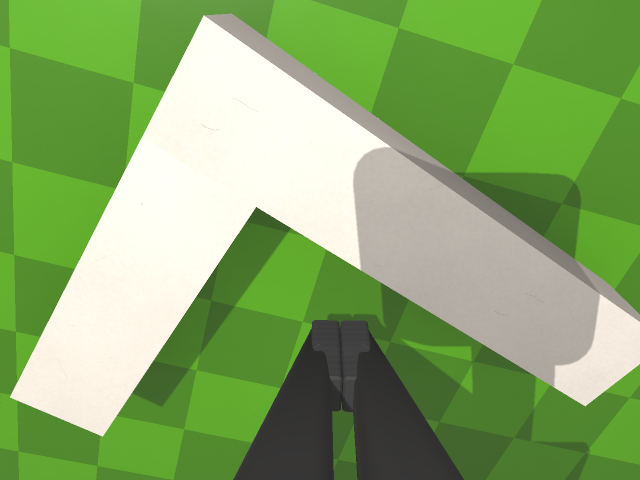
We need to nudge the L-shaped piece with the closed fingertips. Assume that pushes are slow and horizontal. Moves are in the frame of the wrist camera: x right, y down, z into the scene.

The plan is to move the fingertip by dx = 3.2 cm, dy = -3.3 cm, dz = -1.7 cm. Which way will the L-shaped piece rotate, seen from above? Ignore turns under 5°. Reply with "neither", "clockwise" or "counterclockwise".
counterclockwise

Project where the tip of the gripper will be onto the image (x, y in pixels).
[487, 202]
